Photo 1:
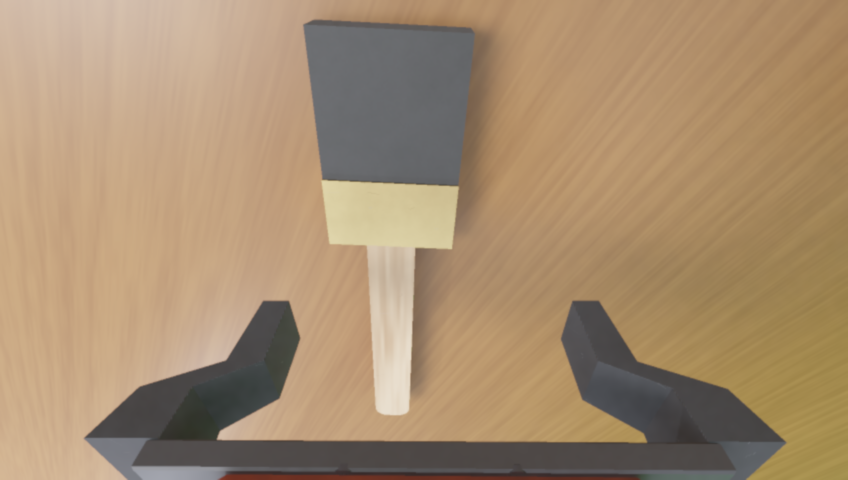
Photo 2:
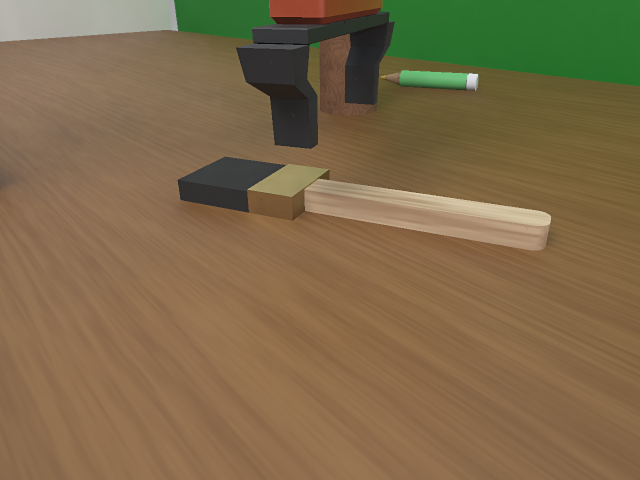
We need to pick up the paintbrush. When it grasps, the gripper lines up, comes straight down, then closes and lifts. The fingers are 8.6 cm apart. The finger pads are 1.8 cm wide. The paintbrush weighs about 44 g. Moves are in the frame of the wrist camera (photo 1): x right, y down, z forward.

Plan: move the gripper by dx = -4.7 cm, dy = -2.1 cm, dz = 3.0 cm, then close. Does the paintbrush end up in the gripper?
No
